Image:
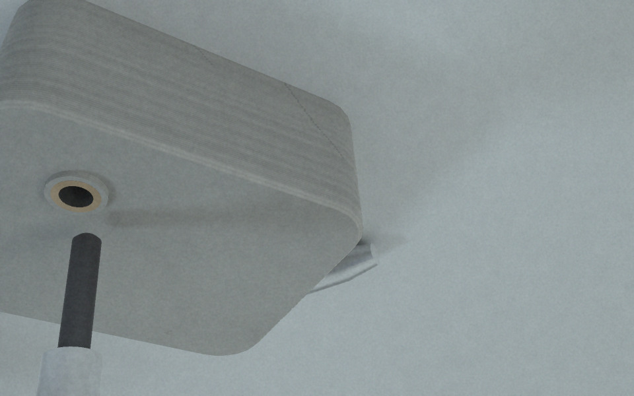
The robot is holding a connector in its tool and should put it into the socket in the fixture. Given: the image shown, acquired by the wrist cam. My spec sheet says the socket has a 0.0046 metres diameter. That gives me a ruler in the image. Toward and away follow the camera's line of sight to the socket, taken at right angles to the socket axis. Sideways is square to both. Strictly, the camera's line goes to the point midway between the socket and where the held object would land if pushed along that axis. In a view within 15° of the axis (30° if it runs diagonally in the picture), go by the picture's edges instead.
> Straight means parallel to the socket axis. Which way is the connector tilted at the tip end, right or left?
Left
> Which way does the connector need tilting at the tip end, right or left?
Right
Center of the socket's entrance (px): (76, 196)
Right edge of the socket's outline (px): (93, 200)
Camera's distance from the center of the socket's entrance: 9.7 cm
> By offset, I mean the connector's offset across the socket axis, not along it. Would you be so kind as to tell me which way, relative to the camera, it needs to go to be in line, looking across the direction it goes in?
Toward the camera
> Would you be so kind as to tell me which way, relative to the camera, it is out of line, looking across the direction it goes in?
Away from the camera
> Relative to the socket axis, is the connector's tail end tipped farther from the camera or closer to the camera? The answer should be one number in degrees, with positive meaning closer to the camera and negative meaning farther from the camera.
-4
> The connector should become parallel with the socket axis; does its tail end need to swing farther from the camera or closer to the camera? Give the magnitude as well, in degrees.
Closer, 4°
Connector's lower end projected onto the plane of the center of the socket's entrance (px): (89, 226)
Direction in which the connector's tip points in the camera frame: [-0.09, -0.82, 0.57]
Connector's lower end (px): (87, 237)
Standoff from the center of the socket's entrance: 2 mm
